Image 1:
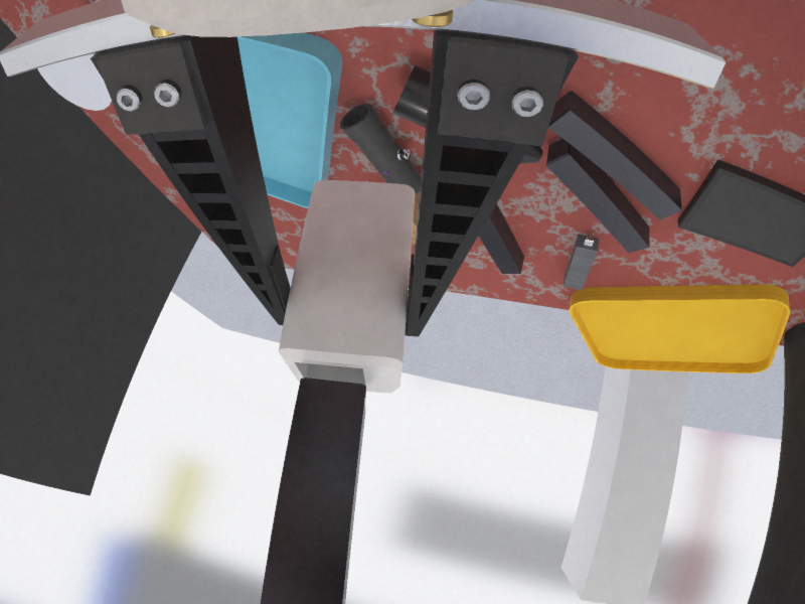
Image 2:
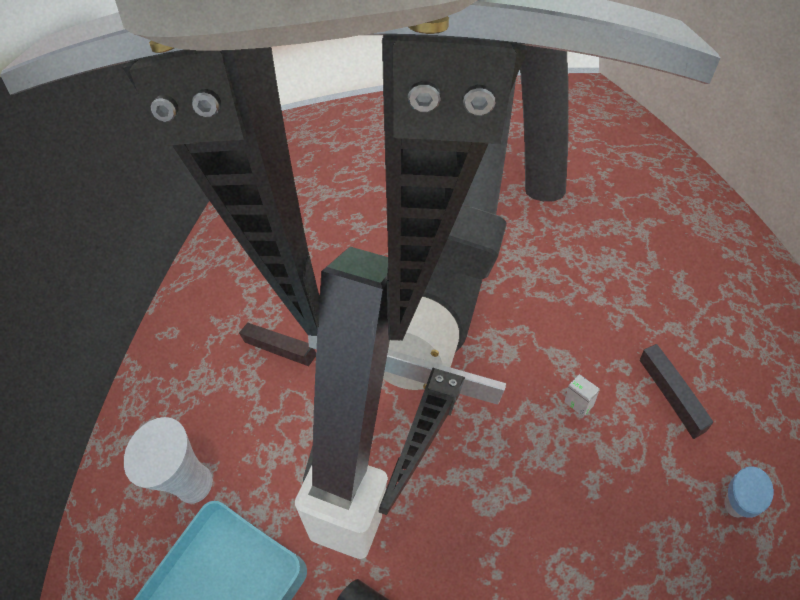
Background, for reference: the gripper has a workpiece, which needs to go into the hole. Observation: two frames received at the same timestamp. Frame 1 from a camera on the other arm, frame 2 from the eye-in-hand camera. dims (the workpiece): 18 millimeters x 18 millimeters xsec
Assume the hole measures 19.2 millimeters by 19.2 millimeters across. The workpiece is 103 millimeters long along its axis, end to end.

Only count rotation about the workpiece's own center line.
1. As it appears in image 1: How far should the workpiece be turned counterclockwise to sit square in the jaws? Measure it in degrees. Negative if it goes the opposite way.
16
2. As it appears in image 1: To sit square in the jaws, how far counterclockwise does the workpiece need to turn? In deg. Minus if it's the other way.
16
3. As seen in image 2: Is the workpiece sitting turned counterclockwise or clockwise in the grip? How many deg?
16 deg clockwise
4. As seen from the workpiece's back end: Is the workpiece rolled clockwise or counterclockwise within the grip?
clockwise
